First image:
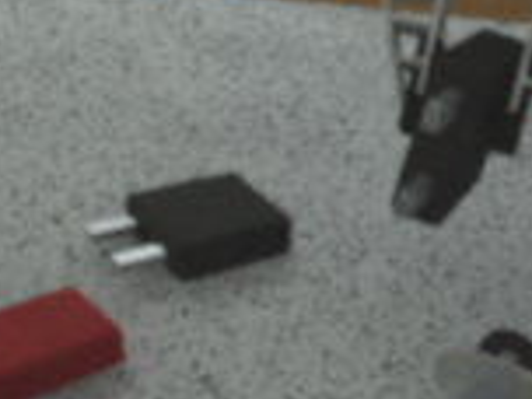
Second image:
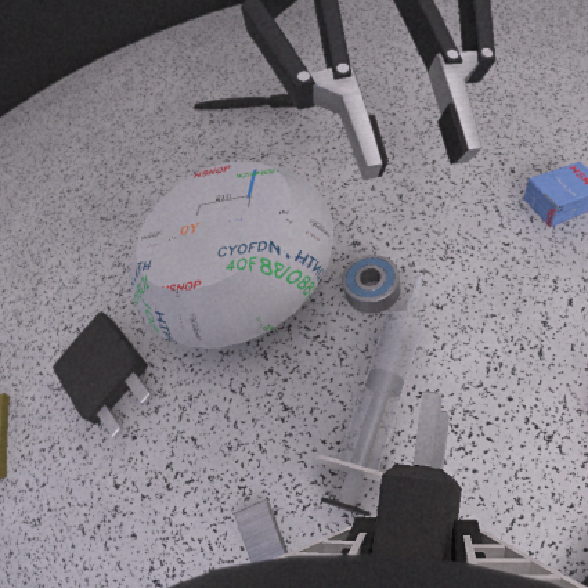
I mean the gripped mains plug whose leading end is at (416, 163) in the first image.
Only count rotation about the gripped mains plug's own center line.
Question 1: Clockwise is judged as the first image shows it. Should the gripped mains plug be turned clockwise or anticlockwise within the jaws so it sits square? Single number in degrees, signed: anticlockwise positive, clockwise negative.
+6.9

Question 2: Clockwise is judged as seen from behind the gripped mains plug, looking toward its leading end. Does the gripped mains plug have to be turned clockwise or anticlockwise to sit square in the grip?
Clockwise

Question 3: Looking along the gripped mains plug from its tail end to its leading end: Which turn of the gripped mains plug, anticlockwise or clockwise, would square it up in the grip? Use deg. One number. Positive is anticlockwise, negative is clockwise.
-6.9

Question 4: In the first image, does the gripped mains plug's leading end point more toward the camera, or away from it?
Toward

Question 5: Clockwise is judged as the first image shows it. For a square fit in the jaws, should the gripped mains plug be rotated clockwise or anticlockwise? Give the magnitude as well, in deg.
Anticlockwise, 6.9 degrees
